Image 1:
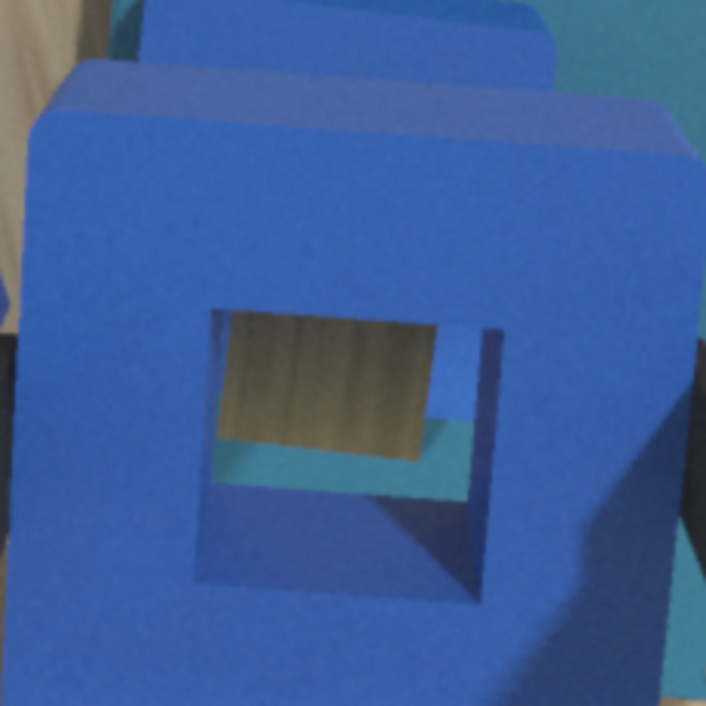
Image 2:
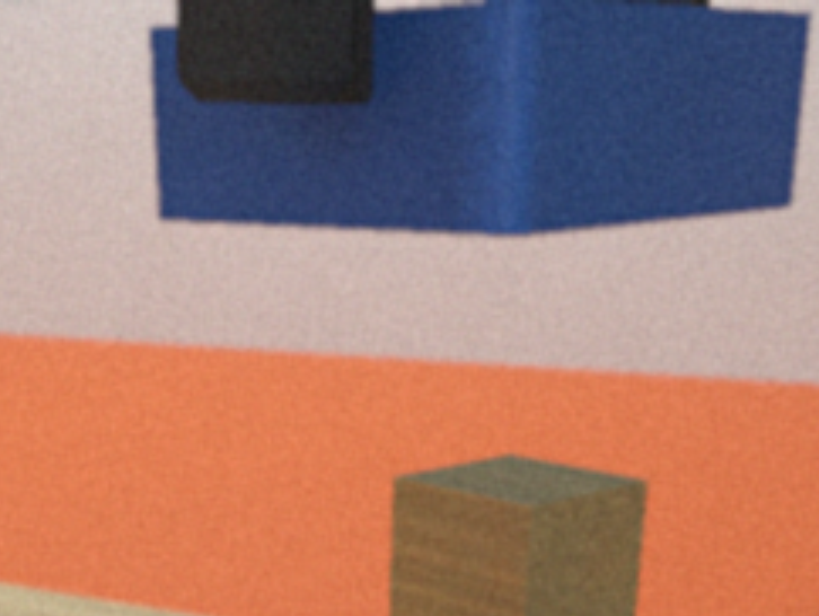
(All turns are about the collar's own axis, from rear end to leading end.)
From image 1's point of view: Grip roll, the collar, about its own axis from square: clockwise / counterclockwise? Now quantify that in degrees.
Clockwise, 4°
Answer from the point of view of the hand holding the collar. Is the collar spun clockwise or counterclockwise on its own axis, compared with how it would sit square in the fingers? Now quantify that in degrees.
Clockwise, 4°
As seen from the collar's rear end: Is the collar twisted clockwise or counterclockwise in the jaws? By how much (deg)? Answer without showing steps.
Clockwise, 4°
